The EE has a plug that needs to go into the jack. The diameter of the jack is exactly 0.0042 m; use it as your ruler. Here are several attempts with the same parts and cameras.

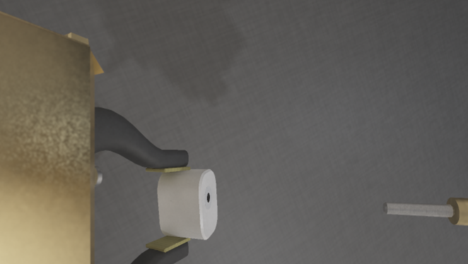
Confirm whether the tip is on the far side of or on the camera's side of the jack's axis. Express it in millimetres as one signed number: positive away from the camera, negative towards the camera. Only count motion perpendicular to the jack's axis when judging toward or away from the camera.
-1
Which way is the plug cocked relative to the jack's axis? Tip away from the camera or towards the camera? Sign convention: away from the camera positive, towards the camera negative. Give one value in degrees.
0

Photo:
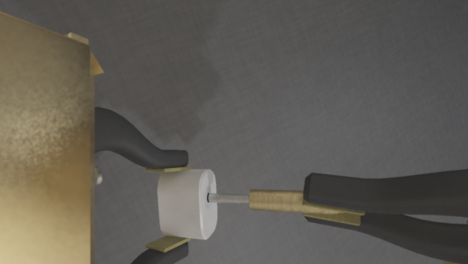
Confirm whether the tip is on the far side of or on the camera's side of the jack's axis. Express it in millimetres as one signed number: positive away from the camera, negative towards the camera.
0
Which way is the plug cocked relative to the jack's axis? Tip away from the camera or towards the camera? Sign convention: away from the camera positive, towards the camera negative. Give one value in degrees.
0

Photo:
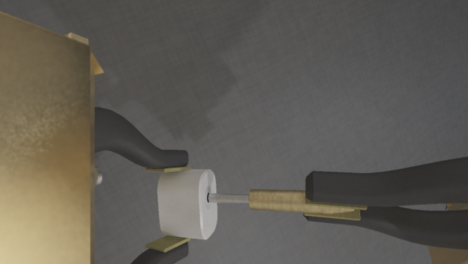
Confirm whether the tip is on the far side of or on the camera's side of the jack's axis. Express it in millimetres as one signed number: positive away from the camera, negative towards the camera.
0
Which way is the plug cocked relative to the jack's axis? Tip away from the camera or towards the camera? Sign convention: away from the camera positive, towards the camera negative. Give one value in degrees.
1
